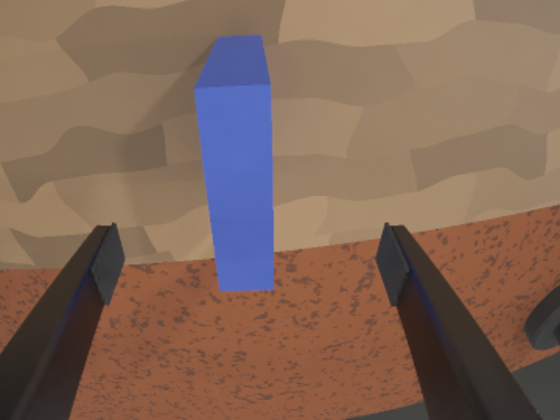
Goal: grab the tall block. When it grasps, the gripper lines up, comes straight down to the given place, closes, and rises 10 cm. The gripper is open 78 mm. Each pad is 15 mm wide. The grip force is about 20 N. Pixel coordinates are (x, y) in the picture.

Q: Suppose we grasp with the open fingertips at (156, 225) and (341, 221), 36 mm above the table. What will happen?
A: It's held firmly, and lifts cleanly.
